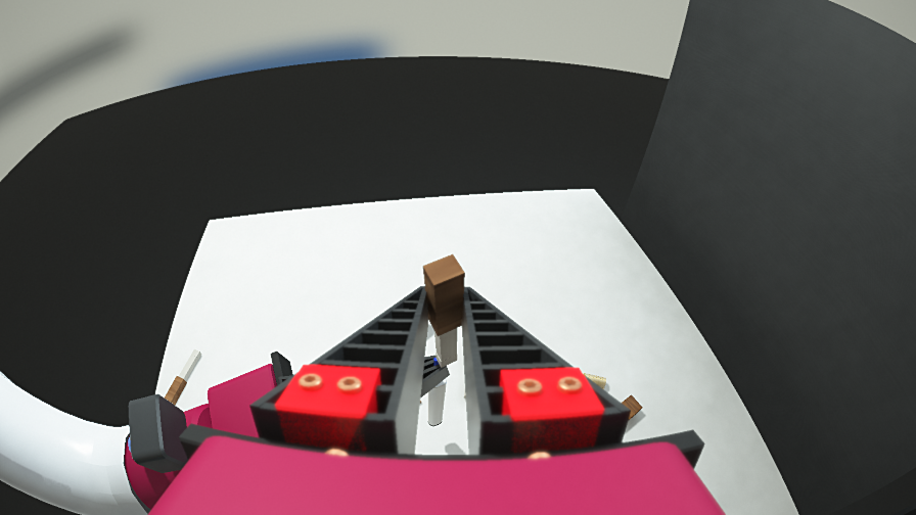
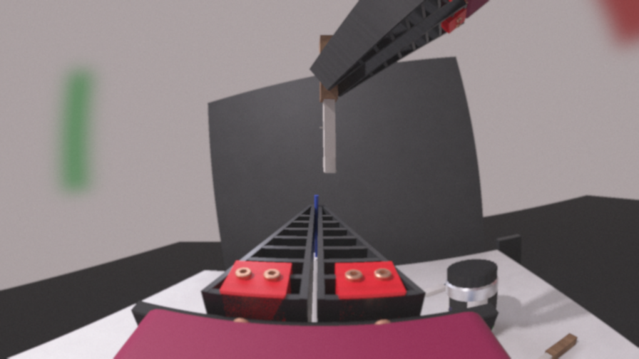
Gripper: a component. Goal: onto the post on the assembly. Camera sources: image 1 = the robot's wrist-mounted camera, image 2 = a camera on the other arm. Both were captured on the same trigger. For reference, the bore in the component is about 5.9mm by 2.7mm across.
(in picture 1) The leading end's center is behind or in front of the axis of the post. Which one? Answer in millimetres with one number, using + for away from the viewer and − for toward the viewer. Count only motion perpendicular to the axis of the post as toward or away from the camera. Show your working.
Picture 1: leading end at (446, 359), post at (438, 358)
Picture 2: leading end at (329, 172), post at (316, 195)
Let g be the gap along the axis, d the offset away from picture 1's camera, and s the offset to the right in picture 1
s ≈ 4.7 mm
In picture 1 it looks -0.3 mm out along the axis: 0.4 g + 0.92 d - 0.02 s = -0.3
In picture 2 it looks 13.7 mm out along the axis: 0.99 g + 0.05 d + 0.09 s = 13.7
Solving: g = 13.7 mm, d = -6.2 mm
Answer: -6.2

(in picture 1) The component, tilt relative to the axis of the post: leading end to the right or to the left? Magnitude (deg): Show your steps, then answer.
Leading end at (446, 359)
50 mm back along its center line: (445, 314)
If it were straight, that would be at (451, 313)
The difference has a component of 6.2 px to the left
At about 2.32 px/mm, that's 6.2 / 2.32 = 2.7 mm
Its tail end leans asin(2.7 / 50) = 3° that way, so its leading end points to the right
Answer: 3 degrees right

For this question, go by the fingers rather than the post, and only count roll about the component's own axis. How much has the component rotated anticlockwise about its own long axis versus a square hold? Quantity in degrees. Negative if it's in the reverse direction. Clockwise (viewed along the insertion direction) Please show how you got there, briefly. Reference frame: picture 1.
Across its leading end, its midline runs from (438, 363) to (454, 355)
Square in the fingers, that would run from (437, 359) to (455, 359)
So it's rolled about 27° anticlockwise
Answer: 27

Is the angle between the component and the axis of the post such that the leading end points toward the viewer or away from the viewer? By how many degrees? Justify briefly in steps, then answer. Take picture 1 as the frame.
Leading end at (446, 359)
50 mm back along its center line: (445, 314)
If it were straight, that would be at (451, 313)
The difference has a component of 1.3 px toward the viewer
At about 1.99 px/mm, that's 1.3 / 1.99 = 0.7 mm
Its tail end leans asin(0.7 / 50) = 1° that way, so its leading end points away from the viewer
Answer: 1 degree away

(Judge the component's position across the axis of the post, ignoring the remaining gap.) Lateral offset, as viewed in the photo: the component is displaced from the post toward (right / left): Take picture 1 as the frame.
Right

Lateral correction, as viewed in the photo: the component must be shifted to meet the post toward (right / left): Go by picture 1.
Left
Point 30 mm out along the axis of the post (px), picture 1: (439, 335)
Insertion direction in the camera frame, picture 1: [-0.07, 0.64, 0.77]
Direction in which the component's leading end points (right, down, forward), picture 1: [-0.01, 0.63, 0.78]
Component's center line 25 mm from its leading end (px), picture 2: (329, 129)
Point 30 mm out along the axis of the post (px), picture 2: (316, 144)
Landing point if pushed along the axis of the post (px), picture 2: (329, 195)
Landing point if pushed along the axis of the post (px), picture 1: (445, 368)

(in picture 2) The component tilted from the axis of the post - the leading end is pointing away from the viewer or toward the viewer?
Away

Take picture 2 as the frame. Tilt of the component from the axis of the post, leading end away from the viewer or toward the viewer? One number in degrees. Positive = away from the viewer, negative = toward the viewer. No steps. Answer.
3

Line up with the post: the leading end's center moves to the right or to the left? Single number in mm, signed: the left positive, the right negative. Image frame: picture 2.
7.7

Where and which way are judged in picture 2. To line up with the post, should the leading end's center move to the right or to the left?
Left
